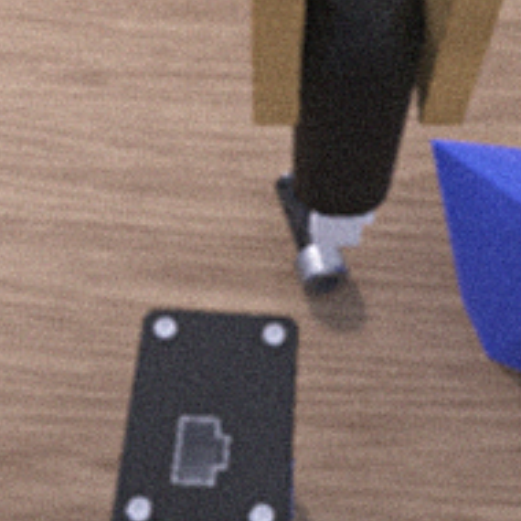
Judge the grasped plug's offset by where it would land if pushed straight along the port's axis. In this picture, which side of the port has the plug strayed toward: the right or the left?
It has strayed toward the right.

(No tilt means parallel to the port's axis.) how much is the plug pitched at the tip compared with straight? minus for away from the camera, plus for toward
-8°

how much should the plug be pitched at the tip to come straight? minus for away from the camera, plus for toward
+8°

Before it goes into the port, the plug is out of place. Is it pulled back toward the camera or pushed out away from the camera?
Pushed out

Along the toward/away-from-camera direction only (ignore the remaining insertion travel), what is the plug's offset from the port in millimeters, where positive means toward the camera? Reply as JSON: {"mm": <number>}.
{"mm": -3.6}
